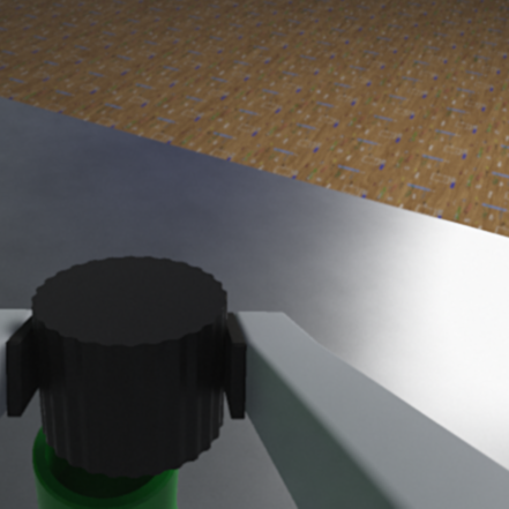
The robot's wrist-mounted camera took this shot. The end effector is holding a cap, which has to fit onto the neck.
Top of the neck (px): x=106, y=445
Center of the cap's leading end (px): x=133, y=415
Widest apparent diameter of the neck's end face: 142 px
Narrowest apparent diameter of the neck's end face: 115 px
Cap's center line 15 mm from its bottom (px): x=131, y=344
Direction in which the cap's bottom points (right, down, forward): [0.00, 0.92, 0.39]
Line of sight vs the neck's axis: 38.3°
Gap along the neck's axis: 8.5 mm
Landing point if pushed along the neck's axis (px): x=133, y=445
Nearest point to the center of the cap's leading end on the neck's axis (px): x=105, y=415
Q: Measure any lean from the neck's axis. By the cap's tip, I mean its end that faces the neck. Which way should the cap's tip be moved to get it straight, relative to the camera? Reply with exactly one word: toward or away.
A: away
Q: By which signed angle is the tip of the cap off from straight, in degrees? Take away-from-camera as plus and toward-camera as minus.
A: -12.8°
